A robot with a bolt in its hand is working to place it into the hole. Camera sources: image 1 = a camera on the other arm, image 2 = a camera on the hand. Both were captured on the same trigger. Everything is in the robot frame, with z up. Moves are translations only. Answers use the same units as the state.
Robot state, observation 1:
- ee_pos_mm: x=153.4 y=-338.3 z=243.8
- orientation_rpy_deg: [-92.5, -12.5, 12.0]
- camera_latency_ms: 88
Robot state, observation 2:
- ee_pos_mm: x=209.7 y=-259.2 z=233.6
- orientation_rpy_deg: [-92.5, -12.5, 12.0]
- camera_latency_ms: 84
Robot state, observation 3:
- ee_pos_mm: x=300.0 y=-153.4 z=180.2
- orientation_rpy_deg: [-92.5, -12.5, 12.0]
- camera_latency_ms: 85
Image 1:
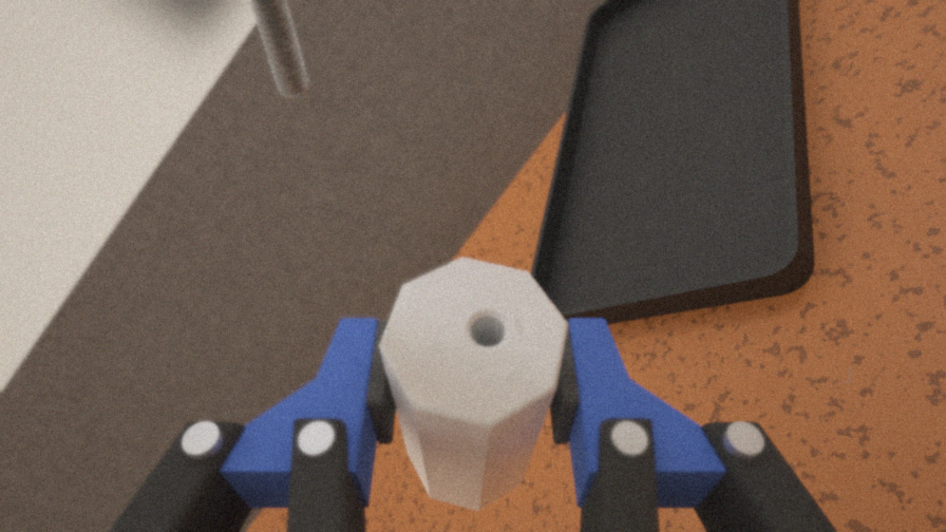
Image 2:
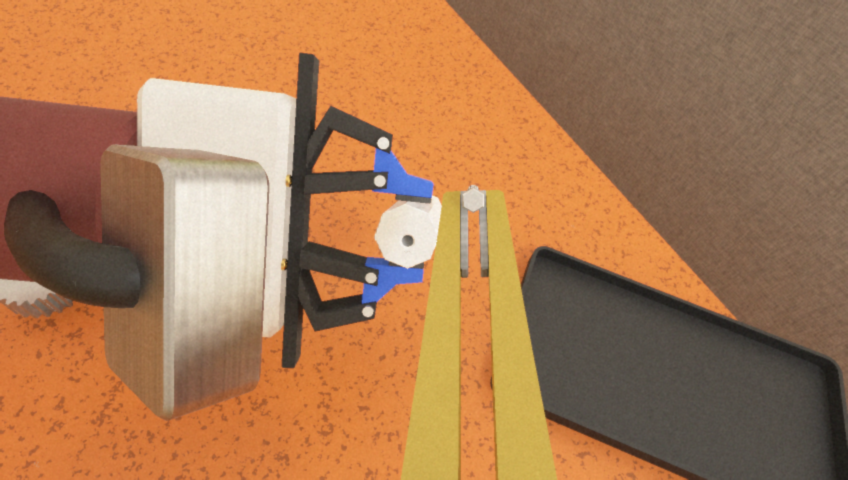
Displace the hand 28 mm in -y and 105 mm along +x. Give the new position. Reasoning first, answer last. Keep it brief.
Now at x=300.0 y=-153.4 z=180.2
Move by x=105.0 y=-28.0 z=0.0
x: 300.0 + 105.0 = 405.0
y: -153.4 - 28.0 = -181.4
z: 180.2 + 0.0 = 180.2
Answer: x=405.0 y=-181.4 z=180.2
